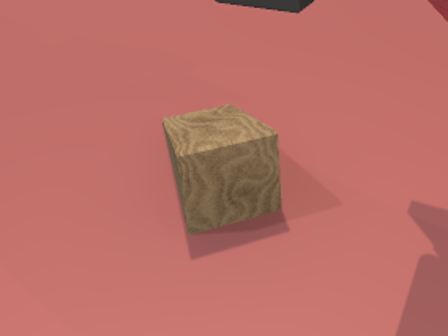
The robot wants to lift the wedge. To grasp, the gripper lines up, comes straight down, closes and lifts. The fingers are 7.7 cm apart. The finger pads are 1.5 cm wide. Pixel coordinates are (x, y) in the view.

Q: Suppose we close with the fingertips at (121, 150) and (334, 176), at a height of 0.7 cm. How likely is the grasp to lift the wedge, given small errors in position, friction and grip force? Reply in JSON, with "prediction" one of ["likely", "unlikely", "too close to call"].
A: {"prediction": "likely"}
